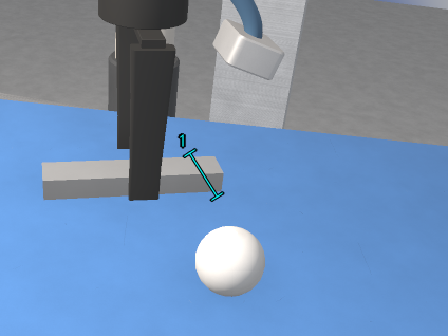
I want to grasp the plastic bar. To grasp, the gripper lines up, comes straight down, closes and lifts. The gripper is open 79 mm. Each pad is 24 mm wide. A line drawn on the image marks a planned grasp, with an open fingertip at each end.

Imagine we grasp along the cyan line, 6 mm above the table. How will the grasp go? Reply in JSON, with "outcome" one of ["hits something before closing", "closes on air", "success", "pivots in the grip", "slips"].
{"outcome": "success"}
